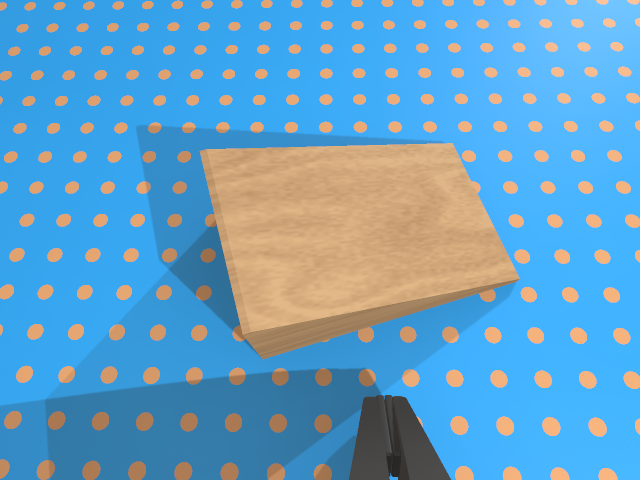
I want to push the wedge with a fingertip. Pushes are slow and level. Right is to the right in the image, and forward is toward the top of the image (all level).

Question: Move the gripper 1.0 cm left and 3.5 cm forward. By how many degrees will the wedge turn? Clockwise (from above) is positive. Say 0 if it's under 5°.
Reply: 0
